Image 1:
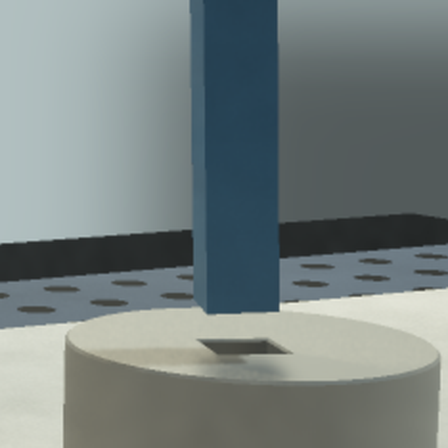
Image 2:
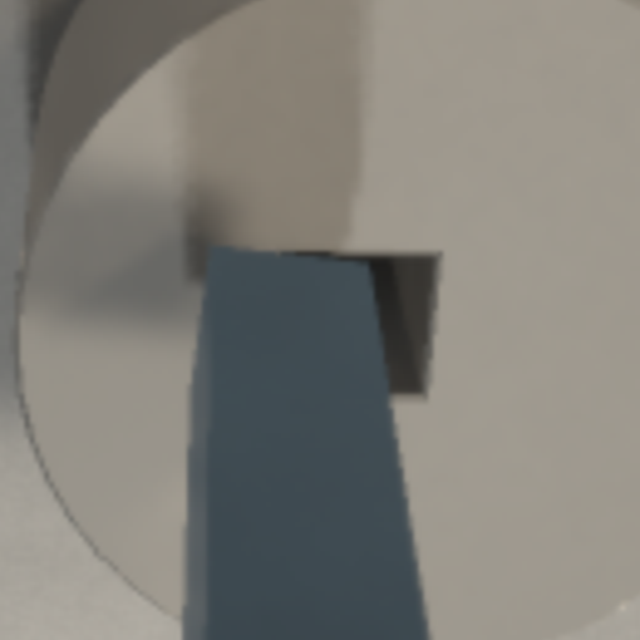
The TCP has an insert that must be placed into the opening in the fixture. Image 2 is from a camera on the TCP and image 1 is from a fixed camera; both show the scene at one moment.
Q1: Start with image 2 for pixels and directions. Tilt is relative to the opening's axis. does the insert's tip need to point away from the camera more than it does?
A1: no

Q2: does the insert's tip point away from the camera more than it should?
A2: yes

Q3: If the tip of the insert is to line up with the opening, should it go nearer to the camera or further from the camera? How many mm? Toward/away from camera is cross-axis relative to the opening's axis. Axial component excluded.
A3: 4 mm further

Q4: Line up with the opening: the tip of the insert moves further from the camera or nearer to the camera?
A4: further

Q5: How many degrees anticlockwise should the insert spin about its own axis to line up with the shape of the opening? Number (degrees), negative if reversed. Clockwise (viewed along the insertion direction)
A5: 6

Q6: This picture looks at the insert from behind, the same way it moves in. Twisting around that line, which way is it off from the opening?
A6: Clockwise.

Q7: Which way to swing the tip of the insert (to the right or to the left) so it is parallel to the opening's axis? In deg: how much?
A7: 1 degree left

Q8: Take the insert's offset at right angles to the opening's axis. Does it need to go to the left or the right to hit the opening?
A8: right

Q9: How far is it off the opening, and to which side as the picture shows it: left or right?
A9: 5 mm to the left
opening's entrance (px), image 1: [244, 346]
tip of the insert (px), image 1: [235, 305]
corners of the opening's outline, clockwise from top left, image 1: [198, 339], [267, 338], [291, 353], [220, 354]
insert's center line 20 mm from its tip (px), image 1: [234, 173]
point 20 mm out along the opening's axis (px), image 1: [248, 217]
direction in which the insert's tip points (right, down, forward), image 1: [0.05, 0.99, 0.15]
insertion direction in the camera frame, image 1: [0.00, 0.99, 0.12]
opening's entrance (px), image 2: [352, 326]
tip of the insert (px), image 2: [277, 327]
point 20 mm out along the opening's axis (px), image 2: [377, 464]
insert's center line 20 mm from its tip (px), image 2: [285, 460]
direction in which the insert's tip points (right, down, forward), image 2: [0.05, -0.51, 0.86]
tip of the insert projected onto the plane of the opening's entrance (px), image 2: [272, 281]
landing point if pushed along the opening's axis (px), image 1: [234, 354]

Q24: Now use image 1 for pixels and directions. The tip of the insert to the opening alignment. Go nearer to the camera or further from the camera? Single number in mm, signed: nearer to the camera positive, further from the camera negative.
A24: -7

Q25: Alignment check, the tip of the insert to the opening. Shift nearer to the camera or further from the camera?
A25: further

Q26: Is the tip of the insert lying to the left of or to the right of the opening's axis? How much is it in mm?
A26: 1 mm left

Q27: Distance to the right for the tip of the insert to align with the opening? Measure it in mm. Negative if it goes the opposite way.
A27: 1
